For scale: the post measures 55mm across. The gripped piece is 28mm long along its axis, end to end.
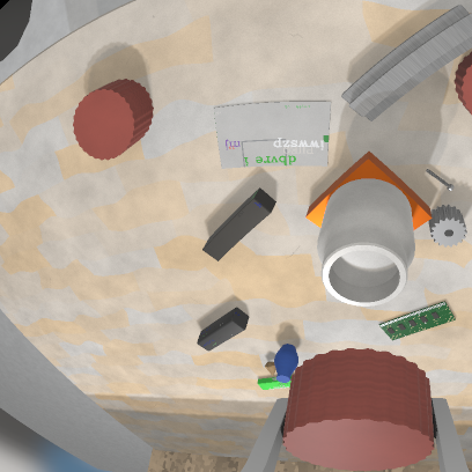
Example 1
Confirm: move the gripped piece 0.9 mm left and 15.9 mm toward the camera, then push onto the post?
No. That move goes the wrong way. Shift the gripped piece 0.9 mm left and 15.9 mm away from the camera. Then push it straight on.
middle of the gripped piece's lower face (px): [360, 389]
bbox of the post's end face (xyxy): [322, 245, 406, 306]
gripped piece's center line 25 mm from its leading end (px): [358, 443]
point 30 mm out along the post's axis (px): [362, 312]
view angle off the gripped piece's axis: 60 degrees
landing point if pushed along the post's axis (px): [366, 258]
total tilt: 0 degrees
